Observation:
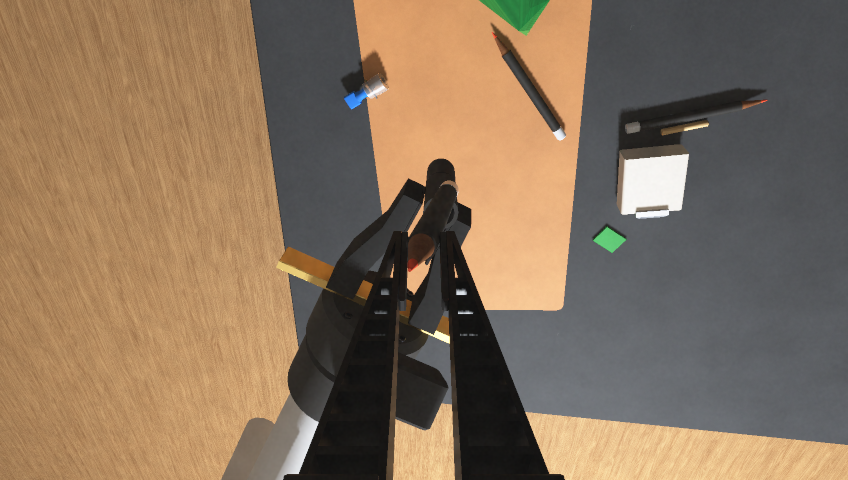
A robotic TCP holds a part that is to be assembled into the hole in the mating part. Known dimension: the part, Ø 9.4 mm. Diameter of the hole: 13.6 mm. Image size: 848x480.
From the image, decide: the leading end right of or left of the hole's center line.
Right
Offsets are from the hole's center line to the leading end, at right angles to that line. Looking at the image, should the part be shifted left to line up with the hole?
Yes
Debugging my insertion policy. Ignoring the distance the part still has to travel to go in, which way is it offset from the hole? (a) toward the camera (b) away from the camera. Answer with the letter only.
a
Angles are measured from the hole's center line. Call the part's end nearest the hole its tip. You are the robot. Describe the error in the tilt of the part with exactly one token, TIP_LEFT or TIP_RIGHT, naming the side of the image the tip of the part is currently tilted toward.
TIP_RIGHT
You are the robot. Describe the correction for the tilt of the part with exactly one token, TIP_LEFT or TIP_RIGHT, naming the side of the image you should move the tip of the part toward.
TIP_LEFT
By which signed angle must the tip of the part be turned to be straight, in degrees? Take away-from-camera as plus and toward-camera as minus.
-8°
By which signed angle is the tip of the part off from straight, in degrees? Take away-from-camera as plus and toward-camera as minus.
+8°
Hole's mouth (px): (440, 212)
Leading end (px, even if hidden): (449, 189)
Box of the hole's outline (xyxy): [427, 200, 454, 225]
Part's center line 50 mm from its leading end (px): (438, 211)
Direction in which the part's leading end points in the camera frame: [0.13, -0.27, 0.95]
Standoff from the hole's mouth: 0.8 mm
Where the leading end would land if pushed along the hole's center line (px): (449, 189)
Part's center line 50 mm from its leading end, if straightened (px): (450, 228)
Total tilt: 10°
